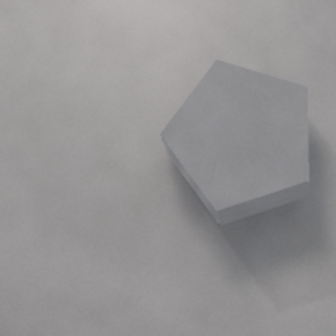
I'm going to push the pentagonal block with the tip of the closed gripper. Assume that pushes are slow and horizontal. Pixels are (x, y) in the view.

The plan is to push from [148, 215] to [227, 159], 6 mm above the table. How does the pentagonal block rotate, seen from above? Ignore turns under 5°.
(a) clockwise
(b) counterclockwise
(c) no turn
c
